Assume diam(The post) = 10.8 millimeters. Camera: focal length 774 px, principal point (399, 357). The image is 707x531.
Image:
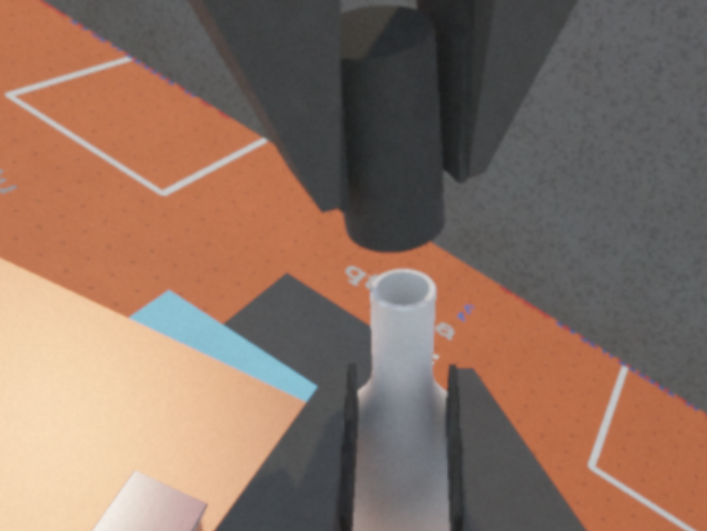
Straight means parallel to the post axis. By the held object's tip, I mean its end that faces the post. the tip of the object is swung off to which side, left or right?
right
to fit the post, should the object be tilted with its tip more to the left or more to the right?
left
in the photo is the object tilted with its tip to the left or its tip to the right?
right
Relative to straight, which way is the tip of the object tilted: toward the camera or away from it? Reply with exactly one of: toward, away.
away
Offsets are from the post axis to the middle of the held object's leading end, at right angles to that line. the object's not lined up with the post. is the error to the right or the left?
to the left
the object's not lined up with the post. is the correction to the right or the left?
to the right
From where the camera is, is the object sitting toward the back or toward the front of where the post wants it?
back
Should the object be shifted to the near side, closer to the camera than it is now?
Yes
